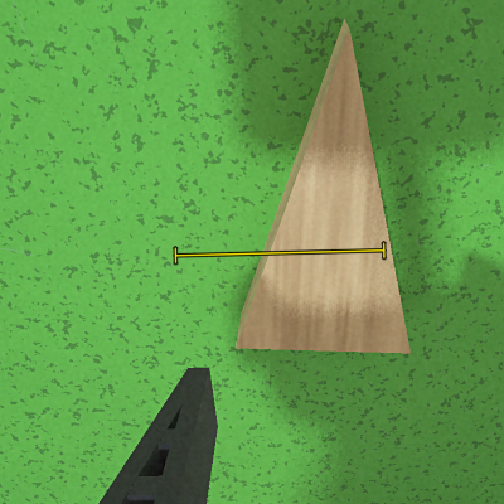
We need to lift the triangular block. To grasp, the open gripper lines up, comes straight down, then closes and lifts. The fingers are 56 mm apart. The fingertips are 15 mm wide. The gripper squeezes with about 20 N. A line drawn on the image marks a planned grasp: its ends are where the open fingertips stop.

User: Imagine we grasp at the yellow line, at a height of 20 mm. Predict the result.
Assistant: A finger catches its edge, and pushes it aside.
